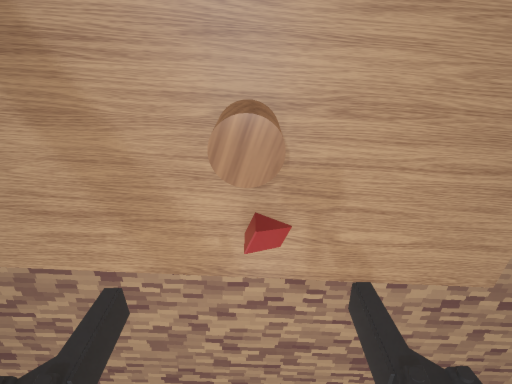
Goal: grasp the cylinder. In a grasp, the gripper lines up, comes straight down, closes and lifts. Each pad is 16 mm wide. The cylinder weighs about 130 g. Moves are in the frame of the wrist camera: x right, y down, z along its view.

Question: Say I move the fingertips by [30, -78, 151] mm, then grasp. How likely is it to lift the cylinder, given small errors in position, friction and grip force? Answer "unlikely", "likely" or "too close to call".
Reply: unlikely

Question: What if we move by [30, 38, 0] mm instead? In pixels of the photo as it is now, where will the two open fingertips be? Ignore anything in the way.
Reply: [191, 383] and [415, 378]

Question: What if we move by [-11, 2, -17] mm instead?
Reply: [79, 320] and [335, 315]

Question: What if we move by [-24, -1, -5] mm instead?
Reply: [66, 302] and [299, 297]

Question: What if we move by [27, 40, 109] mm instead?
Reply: [217, 299] and [339, 296]
